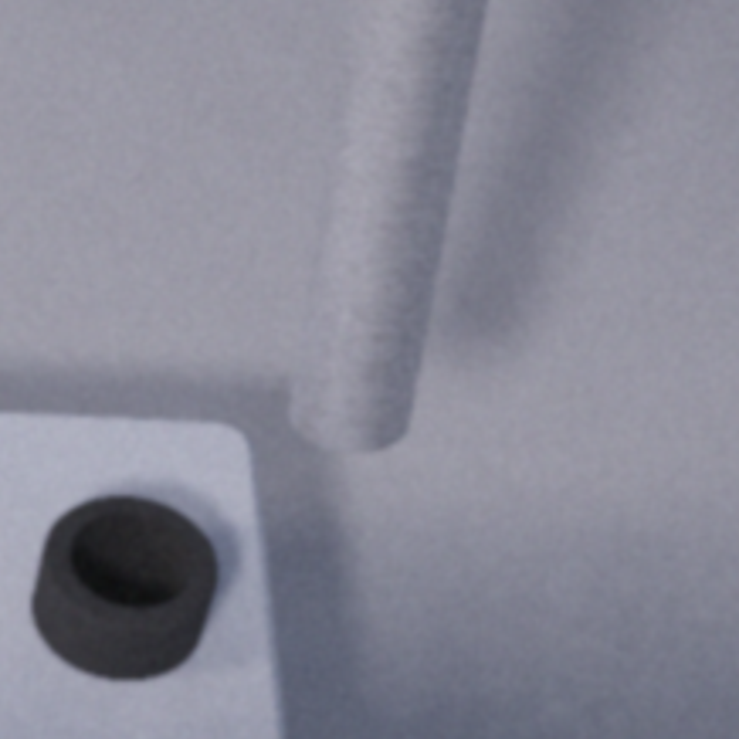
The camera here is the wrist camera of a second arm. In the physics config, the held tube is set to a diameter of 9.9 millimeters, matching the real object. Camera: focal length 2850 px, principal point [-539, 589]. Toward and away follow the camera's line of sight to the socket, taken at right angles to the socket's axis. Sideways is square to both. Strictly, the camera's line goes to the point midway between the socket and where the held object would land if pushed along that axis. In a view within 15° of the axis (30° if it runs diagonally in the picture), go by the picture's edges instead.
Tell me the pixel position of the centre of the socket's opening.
[130, 559]
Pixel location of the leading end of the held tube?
[349, 416]
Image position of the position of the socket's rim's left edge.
[71, 543]
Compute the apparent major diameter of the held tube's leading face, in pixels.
121
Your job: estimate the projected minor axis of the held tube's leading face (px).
70
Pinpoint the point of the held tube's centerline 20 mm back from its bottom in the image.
[382, 220]
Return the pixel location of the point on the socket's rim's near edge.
[116, 605]
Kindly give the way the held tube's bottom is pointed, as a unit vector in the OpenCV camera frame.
[0.07, 0.75, 0.66]
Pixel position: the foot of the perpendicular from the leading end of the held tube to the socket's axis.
[157, 458]
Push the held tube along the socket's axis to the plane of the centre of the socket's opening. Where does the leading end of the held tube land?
[315, 518]
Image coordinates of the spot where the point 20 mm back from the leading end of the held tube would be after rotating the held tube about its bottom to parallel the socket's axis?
[404, 251]
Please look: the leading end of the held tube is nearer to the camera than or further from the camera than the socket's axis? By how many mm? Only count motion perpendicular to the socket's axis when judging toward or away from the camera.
10.2 mm further
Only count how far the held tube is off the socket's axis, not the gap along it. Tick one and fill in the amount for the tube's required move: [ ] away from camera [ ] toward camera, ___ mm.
Toward camera, 10.2 mm
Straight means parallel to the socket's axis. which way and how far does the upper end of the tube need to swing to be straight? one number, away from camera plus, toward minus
-10°
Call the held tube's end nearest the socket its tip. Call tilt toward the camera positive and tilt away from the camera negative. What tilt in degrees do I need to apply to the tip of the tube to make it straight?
-10°
